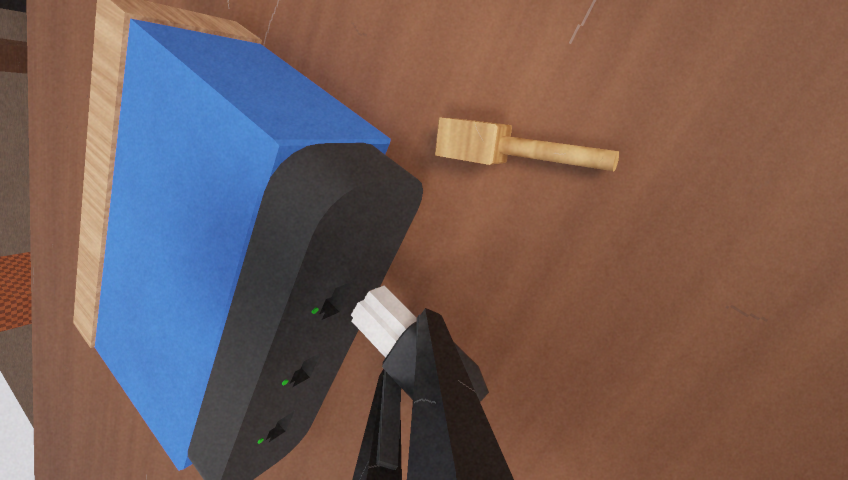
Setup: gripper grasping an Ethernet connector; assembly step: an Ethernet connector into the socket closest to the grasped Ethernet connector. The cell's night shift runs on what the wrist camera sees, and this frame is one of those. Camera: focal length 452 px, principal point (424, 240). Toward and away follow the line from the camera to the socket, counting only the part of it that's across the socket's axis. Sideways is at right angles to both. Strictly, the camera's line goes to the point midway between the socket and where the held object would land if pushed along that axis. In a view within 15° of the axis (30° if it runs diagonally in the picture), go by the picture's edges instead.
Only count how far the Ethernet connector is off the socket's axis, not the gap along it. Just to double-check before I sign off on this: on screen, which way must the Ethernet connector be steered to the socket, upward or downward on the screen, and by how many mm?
Downward, 5 mm
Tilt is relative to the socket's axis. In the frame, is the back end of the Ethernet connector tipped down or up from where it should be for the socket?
down
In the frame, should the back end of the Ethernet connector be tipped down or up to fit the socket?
up
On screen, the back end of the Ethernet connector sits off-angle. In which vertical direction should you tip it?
Up
